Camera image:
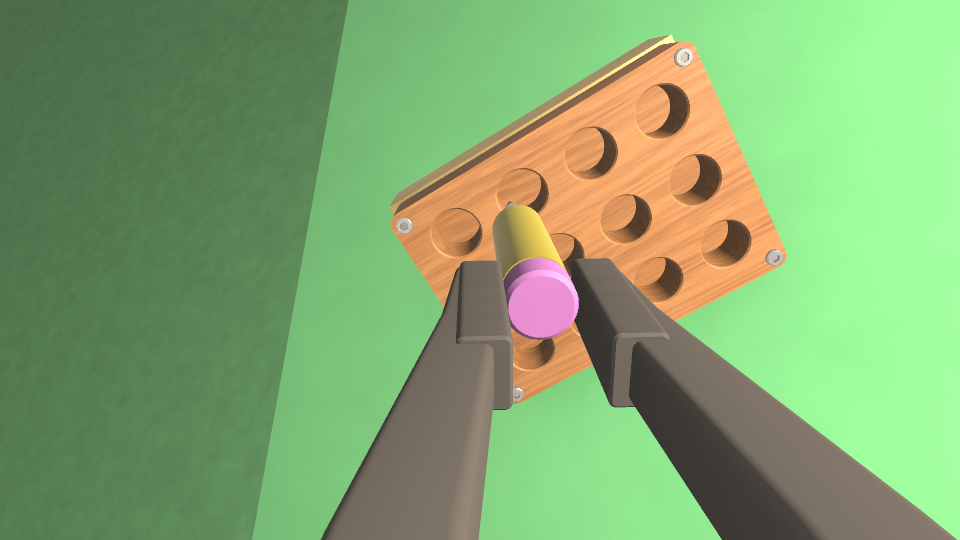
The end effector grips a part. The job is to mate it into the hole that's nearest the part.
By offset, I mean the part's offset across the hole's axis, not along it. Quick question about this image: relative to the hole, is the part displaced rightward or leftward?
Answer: It's displaced leftward.
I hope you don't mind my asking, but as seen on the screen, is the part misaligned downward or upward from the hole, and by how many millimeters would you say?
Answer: Upward, 1.1 mm
